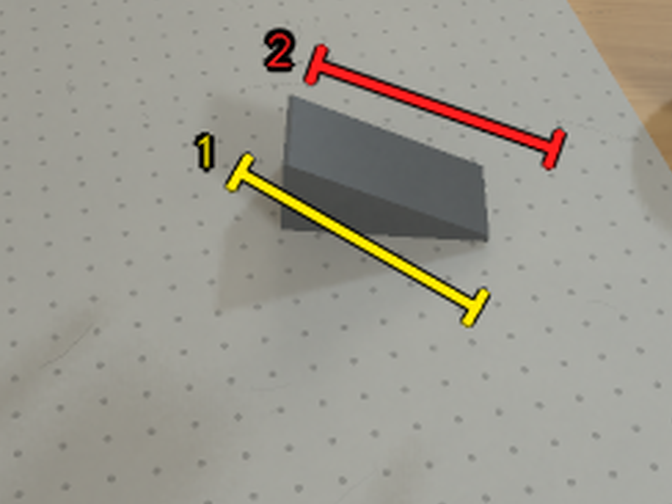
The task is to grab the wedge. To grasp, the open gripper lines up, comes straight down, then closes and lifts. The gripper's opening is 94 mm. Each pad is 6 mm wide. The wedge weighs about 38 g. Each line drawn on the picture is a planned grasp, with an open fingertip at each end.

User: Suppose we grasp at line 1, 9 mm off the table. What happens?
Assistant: It slips out as the fingers close.
